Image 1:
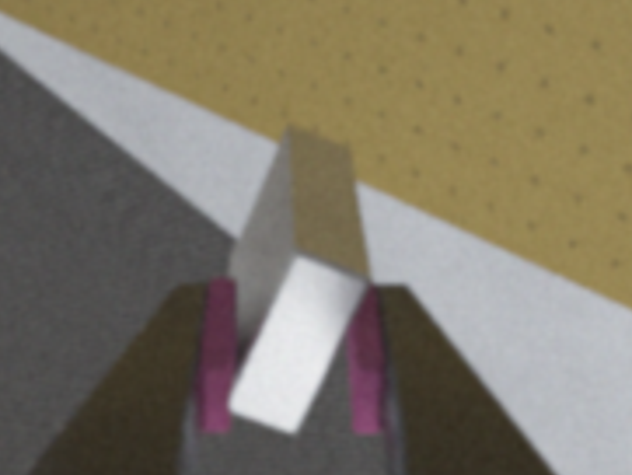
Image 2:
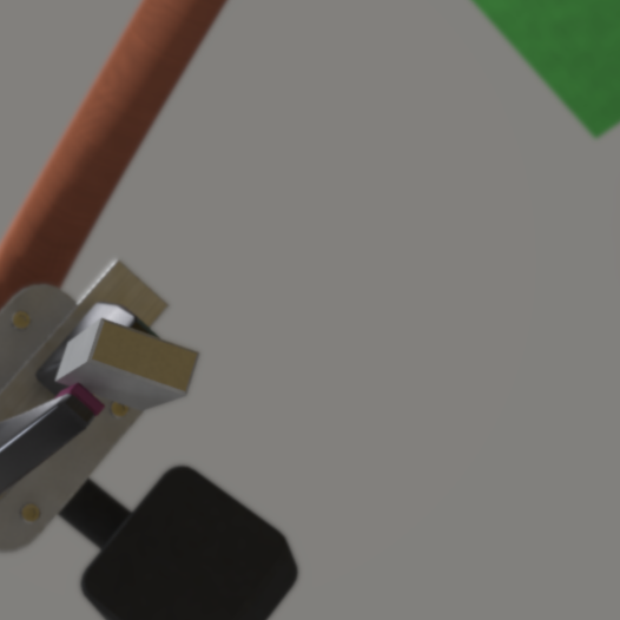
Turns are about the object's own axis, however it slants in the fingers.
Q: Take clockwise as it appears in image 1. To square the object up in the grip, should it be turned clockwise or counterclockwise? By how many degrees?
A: counterclockwise, 23 degrees

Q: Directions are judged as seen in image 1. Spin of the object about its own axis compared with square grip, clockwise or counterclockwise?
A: clockwise

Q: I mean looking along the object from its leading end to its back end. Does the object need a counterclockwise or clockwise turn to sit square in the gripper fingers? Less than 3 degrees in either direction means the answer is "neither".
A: clockwise
